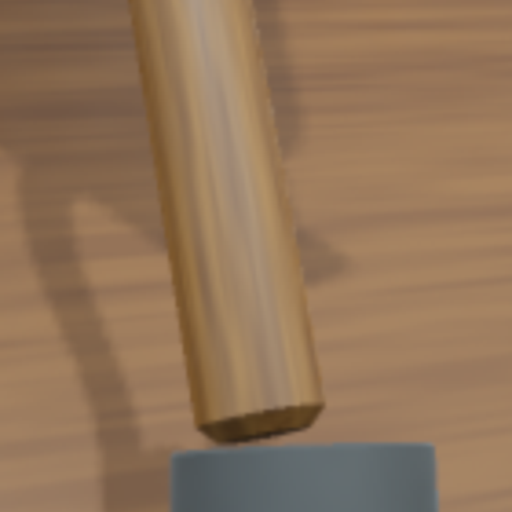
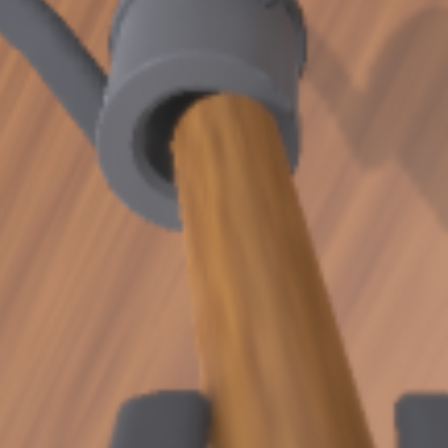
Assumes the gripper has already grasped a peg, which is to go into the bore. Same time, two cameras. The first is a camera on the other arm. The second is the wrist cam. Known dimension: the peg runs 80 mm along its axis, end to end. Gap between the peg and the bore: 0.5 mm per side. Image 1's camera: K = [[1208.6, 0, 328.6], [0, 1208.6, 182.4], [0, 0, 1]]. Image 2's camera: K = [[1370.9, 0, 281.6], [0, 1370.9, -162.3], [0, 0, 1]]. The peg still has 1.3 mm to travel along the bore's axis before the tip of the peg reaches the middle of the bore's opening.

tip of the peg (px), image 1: (264, 435)
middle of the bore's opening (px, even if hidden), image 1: (302, 447)
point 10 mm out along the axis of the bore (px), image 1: (299, 341)
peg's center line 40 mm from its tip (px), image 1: (198, 48)
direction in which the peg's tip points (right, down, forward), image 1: [0.18, 0.95, -0.26]
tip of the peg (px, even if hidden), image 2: (225, 137)
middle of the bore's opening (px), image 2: (198, 146)
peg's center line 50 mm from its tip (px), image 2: (277, 385)
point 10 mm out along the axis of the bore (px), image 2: (193, 190)
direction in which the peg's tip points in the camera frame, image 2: [-0.13, -0.20, 0.97]
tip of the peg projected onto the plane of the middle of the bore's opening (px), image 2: (225, 132)
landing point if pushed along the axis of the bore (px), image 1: (264, 449)
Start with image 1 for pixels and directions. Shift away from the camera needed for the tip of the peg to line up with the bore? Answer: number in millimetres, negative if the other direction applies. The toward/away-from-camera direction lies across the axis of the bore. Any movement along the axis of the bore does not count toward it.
-1.2
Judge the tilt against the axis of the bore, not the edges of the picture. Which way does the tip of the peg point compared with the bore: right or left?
Right
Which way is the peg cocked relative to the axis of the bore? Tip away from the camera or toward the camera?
toward
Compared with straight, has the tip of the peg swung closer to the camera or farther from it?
closer
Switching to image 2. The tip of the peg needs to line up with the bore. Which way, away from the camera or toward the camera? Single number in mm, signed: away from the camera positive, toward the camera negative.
+2.1
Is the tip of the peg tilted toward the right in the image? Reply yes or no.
no
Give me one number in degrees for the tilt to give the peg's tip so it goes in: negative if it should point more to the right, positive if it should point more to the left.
-6.4°
